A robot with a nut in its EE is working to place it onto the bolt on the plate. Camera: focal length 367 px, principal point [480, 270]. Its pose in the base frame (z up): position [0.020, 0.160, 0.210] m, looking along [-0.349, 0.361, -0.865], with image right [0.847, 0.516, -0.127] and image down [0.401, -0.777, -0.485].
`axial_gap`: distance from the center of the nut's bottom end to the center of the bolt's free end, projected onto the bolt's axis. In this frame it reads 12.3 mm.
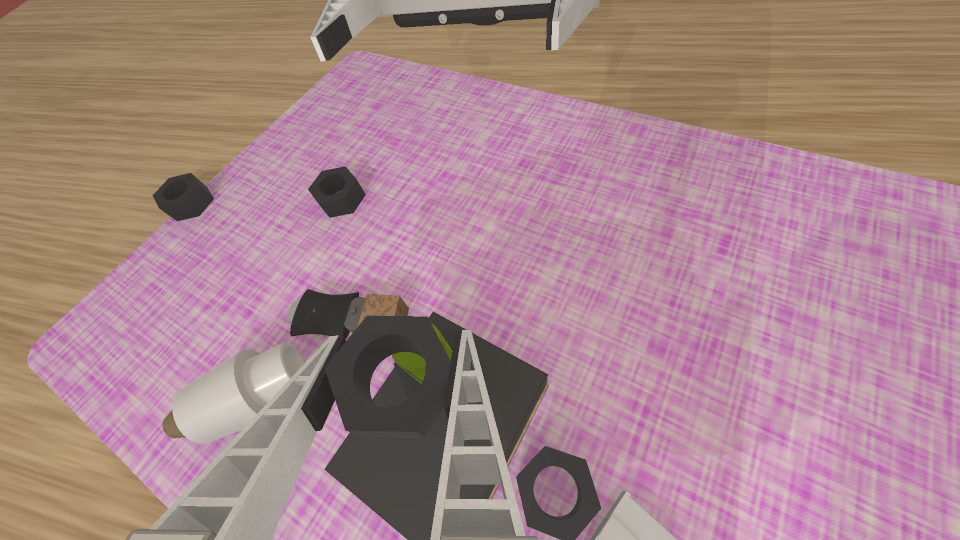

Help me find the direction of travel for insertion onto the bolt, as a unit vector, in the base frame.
[0.00, 0.00, -1.00]
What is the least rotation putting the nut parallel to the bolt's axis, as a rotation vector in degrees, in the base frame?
[4, -5, 0]
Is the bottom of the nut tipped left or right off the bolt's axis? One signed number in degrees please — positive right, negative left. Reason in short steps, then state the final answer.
Bottom at [401, 382]
10 mm back along its center line: [395, 375]
If it were straight, that would be at [391, 375]
The difference has a component of 3.5 px right
At about 3.25 px/mm, that's 3.5 / 3.25 = 1.1 mm
Its top leans asin(1.1 / 10) = 6° that way, so its bottom points left
Answer: -6
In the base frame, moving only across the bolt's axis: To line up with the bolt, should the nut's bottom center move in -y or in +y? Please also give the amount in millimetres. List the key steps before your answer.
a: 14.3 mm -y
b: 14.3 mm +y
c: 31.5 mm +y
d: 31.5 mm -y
Move right ≈ -0.8 mm, along [0.85, 0.52, 0.00]
Move down in the image ≈ -17.3 mm, along [0.52, -0.85, 0.00]
y: -0.8 × 0.52 + -17.3 × -0.85 = 14.3 mm
Answer: b
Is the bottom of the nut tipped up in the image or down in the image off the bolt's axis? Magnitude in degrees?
0°
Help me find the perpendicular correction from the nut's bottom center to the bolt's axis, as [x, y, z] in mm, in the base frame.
[-9.7, 14.4, 0.0]
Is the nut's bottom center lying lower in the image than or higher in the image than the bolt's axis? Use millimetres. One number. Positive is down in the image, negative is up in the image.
17.3
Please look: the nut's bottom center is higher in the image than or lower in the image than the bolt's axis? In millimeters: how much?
lower, 17.3 mm
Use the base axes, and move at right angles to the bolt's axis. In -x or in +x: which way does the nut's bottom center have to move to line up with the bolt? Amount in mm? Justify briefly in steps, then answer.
Move right ≈ -0.8 mm, along [0.85, 0.52, 0.00]
Move down in the image ≈ -17.3 mm, along [0.52, -0.85, 0.00]
x: -0.8 × 0.85 + -17.3 × 0.52 = -9.7 mm
Answer: -x, 9.7 mm
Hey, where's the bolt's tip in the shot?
[414, 342]
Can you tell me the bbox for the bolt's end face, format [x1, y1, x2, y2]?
[391, 320, 438, 366]
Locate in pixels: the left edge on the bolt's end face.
[391, 343]
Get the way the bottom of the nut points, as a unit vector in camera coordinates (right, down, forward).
[0.02, 0.49, 0.87]
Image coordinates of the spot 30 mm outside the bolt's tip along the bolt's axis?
[387, 311]
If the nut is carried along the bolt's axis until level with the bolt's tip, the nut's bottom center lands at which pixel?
[412, 390]
